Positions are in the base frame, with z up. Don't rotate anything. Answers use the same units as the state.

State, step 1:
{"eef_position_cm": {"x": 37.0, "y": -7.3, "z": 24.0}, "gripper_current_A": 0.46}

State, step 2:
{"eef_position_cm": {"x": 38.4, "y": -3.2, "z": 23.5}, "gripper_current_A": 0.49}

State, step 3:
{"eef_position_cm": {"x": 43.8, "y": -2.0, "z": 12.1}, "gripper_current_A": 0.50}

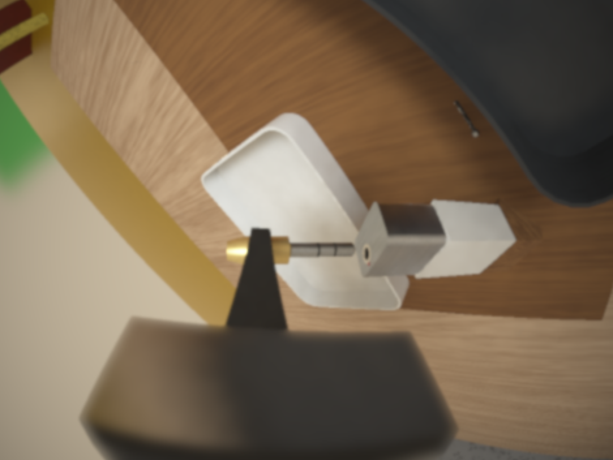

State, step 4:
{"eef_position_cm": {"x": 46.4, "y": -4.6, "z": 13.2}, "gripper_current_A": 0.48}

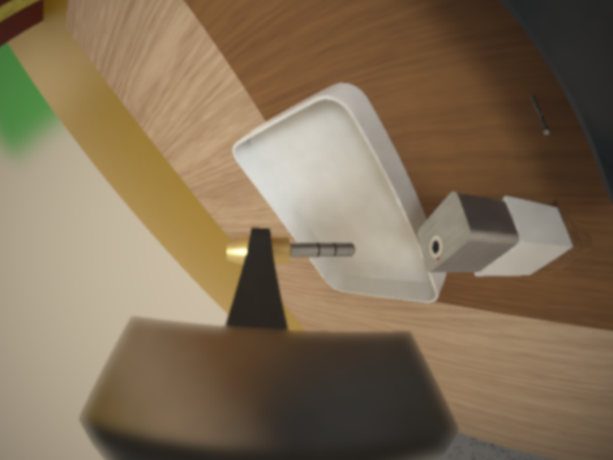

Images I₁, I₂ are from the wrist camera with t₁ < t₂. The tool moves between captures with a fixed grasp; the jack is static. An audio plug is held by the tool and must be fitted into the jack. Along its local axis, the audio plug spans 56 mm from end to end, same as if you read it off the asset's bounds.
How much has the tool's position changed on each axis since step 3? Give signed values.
{"x": 2.6, "y": -2.6, "z": 1.1}

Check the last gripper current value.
0.48 A

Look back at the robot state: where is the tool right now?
{"x": 46.4, "y": -4.6, "z": 13.2}
